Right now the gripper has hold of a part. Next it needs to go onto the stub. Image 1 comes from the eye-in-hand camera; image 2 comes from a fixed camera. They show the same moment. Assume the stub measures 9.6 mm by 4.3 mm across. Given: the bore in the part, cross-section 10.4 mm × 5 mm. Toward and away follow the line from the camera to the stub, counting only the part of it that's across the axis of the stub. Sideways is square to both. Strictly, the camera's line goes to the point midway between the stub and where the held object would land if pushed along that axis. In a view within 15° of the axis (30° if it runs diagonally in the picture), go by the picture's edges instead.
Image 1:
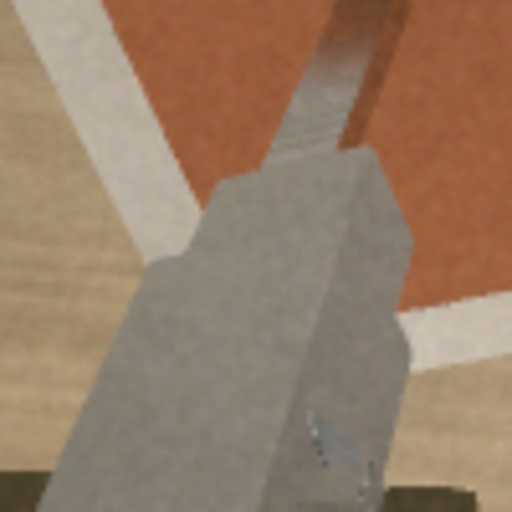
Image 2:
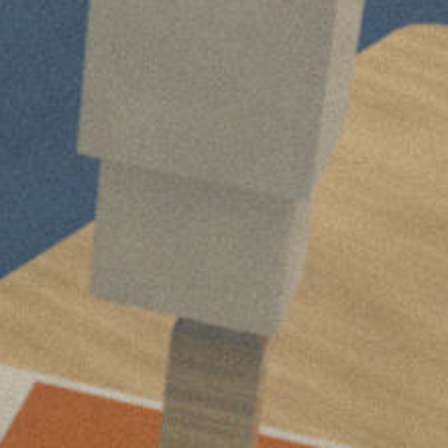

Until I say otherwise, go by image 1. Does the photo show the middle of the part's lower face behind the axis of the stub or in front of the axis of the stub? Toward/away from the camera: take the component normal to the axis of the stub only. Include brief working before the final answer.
Image 1: leading end at [315, 213], stub at [295, 197]
Image 2: leading end at [197, 283], stub at [223, 322]
Let g be the gap along the axis, d the offset away from image 1's camera, and s the offset to the right in image 1
s ≈ 2.7 mm
In image 1 it looks 0.7 mm out along the axis: 0.6 g + 0.8 d - 0.01 s = 0.7
In image 2 it looks 3.5 mm out along the axis: 0.84 g + 0.35 d + 0.41 s = 3.5
Solving: g = 3.6 mm, d = -1.8 mm
=> in front
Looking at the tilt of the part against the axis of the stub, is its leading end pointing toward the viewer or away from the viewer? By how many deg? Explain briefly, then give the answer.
Leading end at [315, 213]
30 mm back along its center line: [252, 390]
If it were straight, that would be at [252, 390]
The difference has a component of 0.1 px away from the viewer
At about 7.48 px/mm, that's 0.1 / 7.48 = 0.0 mm
Its tail end leans asin(0.0 / 30) = 0° that way
=> 0°
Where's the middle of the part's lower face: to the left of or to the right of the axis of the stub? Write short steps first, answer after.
Leading end at [315, 213], stub at [295, 197]
Gap along the axis ≈ 3.5 mm
Pushed straight on, it lands at [322, 195]
Its miss has a component of 24.0 px to the right
Scale that way ≈ 8.79 px/mm
Offset = 24.0 / 8.79 = 2.7 mm
=> right
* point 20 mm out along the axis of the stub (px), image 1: [253, 306]
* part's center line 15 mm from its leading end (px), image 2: [212, 154]
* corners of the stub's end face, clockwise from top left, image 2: [190, 308], [261, 324], [256, 335], [185, 319]
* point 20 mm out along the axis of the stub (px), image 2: [244, 150]
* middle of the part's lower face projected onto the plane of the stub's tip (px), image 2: [194, 313]
